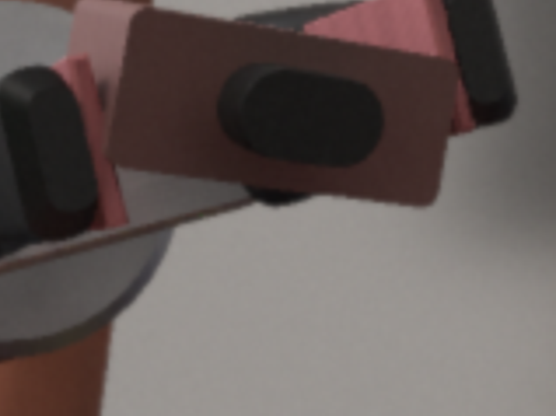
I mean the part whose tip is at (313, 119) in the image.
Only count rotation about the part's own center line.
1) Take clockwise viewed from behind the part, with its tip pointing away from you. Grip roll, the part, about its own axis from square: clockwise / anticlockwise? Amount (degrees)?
anticlockwise, 21°
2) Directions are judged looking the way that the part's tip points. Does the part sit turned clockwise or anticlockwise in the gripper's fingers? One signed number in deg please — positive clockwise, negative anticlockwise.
-21
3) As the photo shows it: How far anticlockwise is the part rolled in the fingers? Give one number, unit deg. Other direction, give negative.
-21
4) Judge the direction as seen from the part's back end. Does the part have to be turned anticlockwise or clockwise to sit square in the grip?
clockwise
